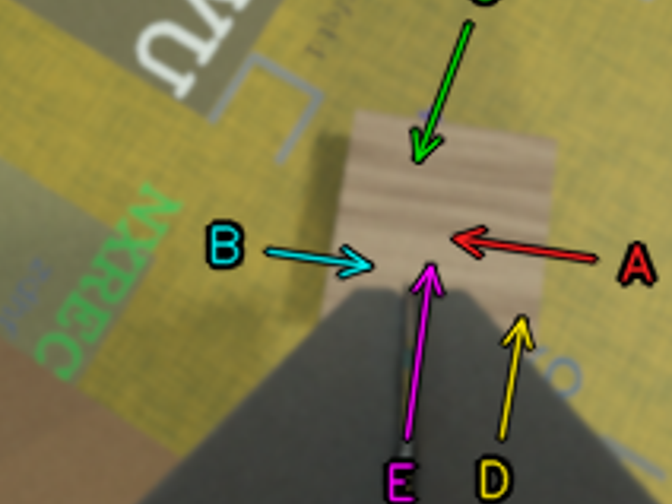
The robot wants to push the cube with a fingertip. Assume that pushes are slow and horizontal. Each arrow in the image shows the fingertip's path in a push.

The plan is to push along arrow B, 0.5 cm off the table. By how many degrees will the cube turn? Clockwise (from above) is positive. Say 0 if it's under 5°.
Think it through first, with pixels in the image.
The push goes from (268, 251) to (367, 265).
In the image, it goes mostly right.
The center of mass is at (439, 233).
The push's line passes below the center of mass.
Pushing right, below the center of mass, turns it counterclockwise.
Answer: -30
